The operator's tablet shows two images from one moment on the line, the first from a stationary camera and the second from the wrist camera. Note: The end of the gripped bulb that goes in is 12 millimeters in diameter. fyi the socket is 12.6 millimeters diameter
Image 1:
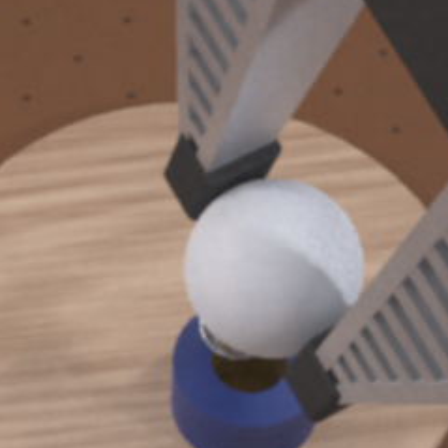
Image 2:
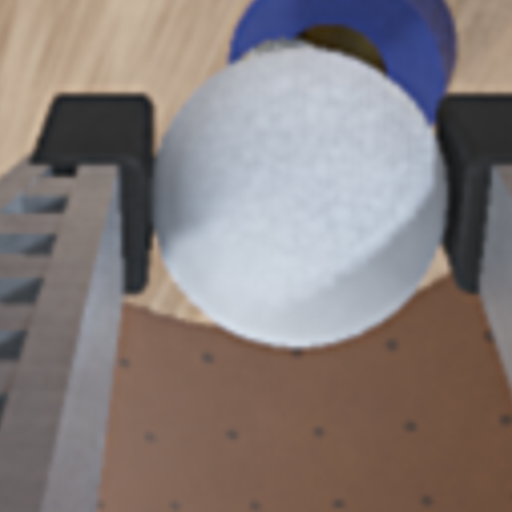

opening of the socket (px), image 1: (249, 360)
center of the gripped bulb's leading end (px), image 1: (234, 325)
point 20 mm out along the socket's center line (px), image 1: (257, 289)
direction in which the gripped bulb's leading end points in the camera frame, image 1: [-0.20, 0.29, 0.94]
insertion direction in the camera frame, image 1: [-0.04, 0.55, 0.84]
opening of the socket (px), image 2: (333, 76)
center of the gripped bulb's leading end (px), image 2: (283, 87)
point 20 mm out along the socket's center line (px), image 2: (286, 142)
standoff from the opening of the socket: 4.6 mm
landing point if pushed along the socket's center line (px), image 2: (294, 73)
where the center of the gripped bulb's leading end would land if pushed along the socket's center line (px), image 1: (232, 341)

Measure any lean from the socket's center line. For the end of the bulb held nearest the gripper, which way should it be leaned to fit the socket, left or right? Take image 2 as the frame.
left

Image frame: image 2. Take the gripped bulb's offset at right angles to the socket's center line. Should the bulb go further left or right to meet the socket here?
right
